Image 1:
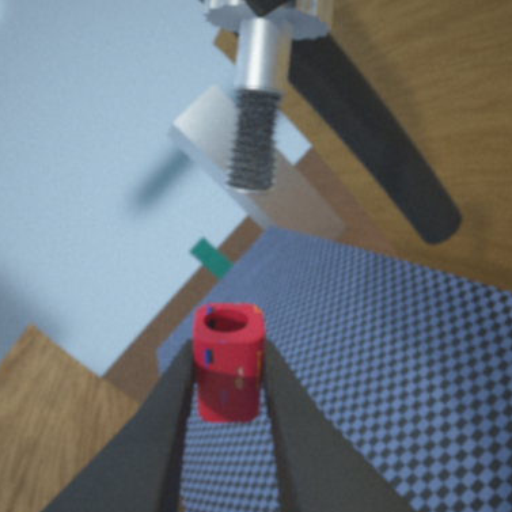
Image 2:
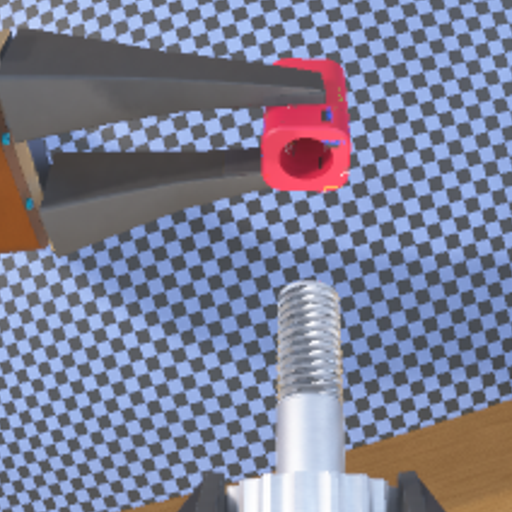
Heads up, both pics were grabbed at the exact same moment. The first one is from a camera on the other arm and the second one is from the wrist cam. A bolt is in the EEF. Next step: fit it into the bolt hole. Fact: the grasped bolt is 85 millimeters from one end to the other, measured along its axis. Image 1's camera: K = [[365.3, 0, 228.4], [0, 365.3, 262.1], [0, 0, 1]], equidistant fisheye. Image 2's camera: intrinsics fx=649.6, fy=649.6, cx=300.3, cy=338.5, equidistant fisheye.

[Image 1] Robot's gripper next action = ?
Tilt the bolt's tail end 6° left, pivoting on its tip. Shift the bolt 9.0 mm left and 1.1 mm towards the camera. Then push it straight in.
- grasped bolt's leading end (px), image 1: [248, 189]
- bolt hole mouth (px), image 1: [226, 320]
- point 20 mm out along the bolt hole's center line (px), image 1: [225, 279]
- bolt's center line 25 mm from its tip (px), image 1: [255, 125]
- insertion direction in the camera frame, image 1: [0.00, 0.92, 0.39]
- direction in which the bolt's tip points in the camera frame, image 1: [-0.10, 0.92, 0.37]
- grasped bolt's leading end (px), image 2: [308, 296]
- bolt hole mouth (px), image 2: [305, 159]
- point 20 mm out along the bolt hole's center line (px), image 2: [306, 195]
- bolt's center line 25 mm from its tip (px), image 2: [309, 365]
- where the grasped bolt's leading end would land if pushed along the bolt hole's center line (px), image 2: [307, 177]
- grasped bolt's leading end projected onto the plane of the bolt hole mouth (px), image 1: [246, 319]
